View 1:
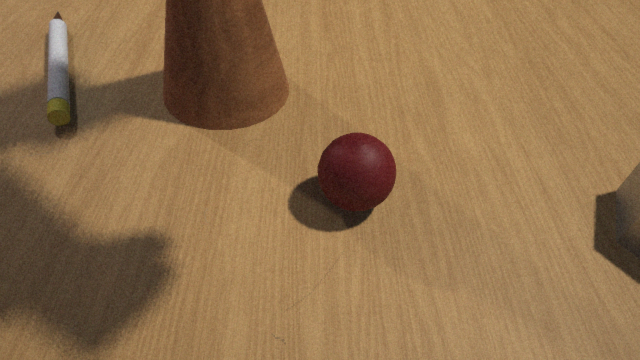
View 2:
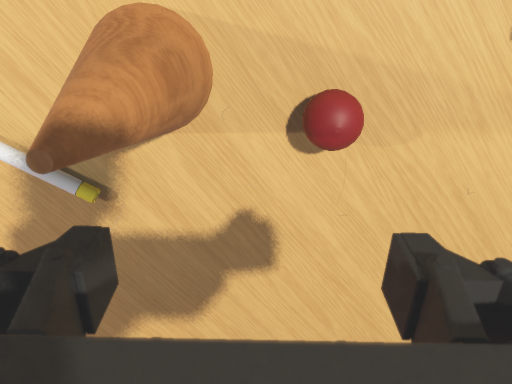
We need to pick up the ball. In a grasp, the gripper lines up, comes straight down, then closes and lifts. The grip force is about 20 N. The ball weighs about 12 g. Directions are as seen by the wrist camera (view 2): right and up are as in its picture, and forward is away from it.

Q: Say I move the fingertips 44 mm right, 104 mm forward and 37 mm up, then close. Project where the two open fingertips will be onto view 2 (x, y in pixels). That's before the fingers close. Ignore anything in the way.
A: [257, 161] and [404, 164]

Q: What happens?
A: It slips out as the fingers close.

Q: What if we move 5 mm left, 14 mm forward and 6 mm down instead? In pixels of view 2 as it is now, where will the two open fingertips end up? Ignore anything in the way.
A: [113, 266] and [357, 271]
